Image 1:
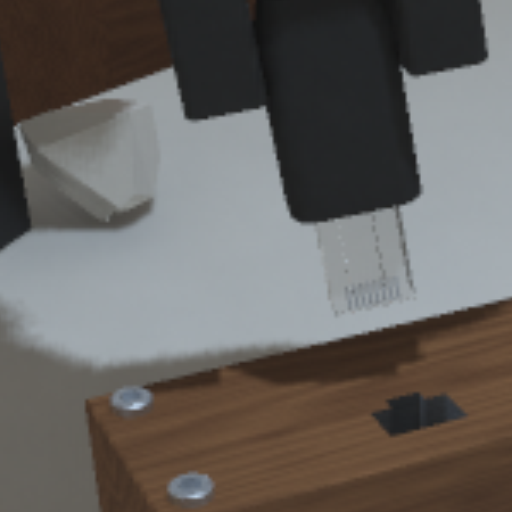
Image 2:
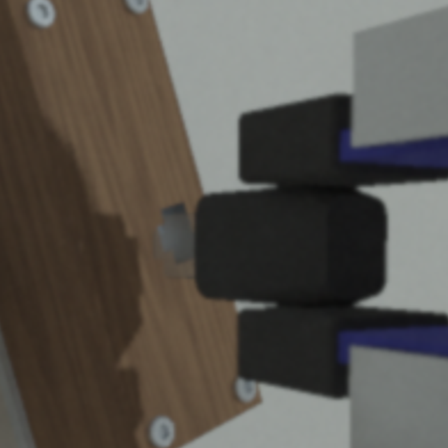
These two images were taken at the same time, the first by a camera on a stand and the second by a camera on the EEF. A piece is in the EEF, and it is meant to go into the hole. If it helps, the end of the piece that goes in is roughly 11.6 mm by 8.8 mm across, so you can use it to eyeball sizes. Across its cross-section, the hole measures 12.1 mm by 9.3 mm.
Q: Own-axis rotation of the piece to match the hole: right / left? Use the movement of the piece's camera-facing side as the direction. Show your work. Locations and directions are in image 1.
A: Across its tip, its midline runs from (332, 308) to (411, 291)
Matched to the hole, that would run from (335, 311) to (408, 288)
So it's rolled about 16° left
Answer: Right
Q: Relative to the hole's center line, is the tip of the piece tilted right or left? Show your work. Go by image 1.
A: Tip at (372, 299)
30 mm back along its center line: (333, 93)
If it were straight, that would be at (366, 98)
The difference has a component of 32.8 px left
At about 7.46 px/mm, that's 32.8 / 7.46 = 4.4 mm
Its rear end leans asin(4.4 / 30) = 8° that way, so its tip points right
Answer: Right
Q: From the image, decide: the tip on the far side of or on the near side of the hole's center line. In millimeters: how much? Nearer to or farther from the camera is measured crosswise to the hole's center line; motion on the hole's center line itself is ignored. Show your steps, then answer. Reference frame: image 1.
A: Image 1: tip at (372, 299), hole at (419, 414)
Image 2: tip at (177, 245), hole at (180, 233)
Let g be the gap along the axis, d the offset away from image 1's camera, and s the offset to the right in image 1
s ≈ -6.3 mm
In image 1 it looks 16.5 mm out along the axis: 0.85 g + 0.52 d + 0.01 s = 16.5
In image 2 it looks -1.0 mm out along the axis: 0.69 g - 0.69 d + 0.23 s = -1.0
Solving: g = 12.3 mm, d = 11.7 mm
Answer: Far side, 11.7 mm
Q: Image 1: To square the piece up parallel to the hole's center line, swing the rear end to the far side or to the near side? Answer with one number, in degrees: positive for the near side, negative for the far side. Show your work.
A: If it were straight, the piece would be seen about 62° from end-on
It's seen about 69° from end-on
Its rear end leans 69 - 62 = 7° to the far side, so its tip points to the near side
Answer: 7
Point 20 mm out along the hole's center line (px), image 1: (417, 288)
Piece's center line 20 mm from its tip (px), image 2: (246, 246)
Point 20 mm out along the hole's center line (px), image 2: (252, 218)
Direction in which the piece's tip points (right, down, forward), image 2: [-0.44, -0.02, 0.90]
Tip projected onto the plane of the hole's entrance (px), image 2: (135, 253)
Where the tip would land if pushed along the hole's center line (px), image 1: (374, 374)
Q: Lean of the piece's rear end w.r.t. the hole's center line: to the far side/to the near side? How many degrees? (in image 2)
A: Near side, 9 deg
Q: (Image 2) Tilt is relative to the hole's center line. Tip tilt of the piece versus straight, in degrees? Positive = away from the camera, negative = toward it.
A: +9°
